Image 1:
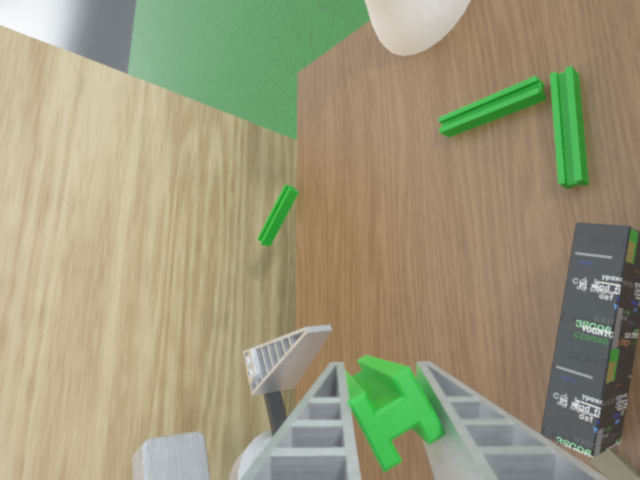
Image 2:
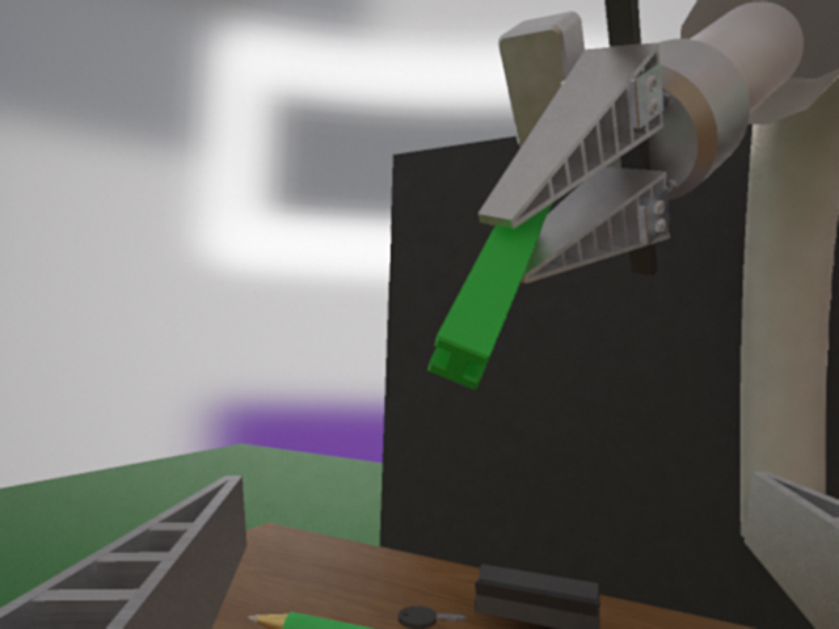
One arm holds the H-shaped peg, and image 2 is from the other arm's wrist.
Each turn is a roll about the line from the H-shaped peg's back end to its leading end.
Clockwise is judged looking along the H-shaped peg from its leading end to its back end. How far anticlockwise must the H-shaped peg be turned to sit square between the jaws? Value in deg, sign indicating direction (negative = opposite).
28
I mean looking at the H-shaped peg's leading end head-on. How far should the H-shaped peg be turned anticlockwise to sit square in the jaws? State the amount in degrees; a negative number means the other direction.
28
